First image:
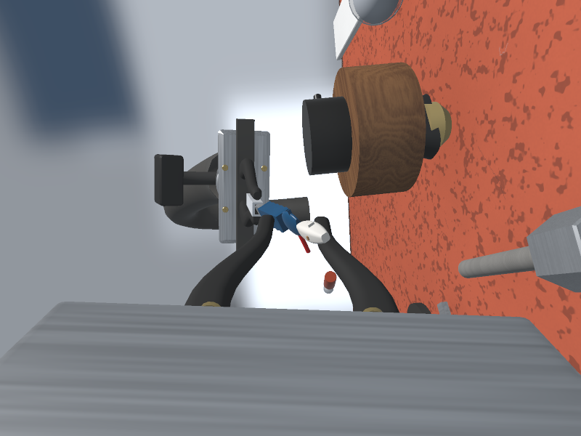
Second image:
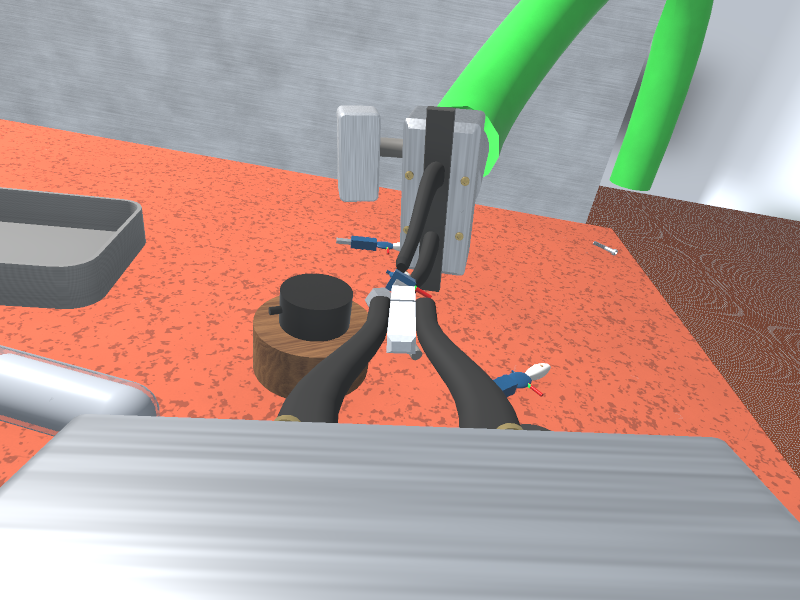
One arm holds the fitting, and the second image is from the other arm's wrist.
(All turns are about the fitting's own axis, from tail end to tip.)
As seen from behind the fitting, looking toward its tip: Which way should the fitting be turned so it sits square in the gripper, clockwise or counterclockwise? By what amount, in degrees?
29 degrees clockwise
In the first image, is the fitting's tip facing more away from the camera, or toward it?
away
